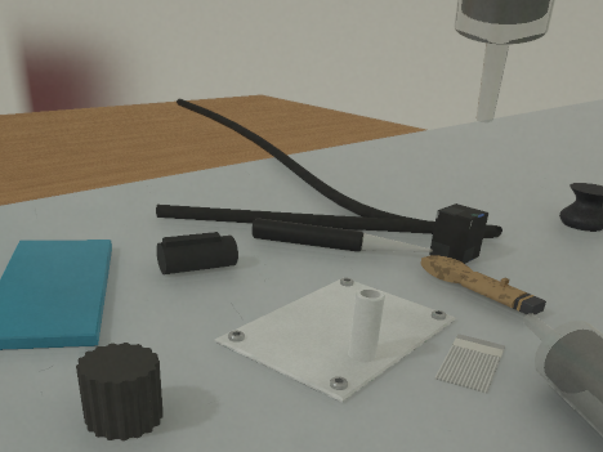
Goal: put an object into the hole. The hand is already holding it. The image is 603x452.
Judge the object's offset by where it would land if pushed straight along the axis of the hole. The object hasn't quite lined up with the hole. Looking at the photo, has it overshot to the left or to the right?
It has overshot to the right.
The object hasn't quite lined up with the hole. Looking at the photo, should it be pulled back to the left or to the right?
It should be pulled back to the left.
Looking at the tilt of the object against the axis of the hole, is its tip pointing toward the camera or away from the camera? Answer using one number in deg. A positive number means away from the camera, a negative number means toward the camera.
18
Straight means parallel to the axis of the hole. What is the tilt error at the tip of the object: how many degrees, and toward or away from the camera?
18° away from the camera
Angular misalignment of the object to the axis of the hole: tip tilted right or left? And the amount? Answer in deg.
Right, 3°
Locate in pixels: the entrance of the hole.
(370, 293)
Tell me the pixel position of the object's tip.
(484, 118)
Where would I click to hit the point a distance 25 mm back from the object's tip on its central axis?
(501, 20)
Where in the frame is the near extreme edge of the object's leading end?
(484, 122)
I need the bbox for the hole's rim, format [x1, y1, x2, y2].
[360, 289, 380, 298]
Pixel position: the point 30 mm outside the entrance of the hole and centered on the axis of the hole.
(382, 203)
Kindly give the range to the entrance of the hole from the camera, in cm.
20.5 cm
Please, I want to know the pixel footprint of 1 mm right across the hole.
3.0
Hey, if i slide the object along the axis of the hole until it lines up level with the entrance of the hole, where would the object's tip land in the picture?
(446, 302)
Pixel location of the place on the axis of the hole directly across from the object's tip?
(395, 110)
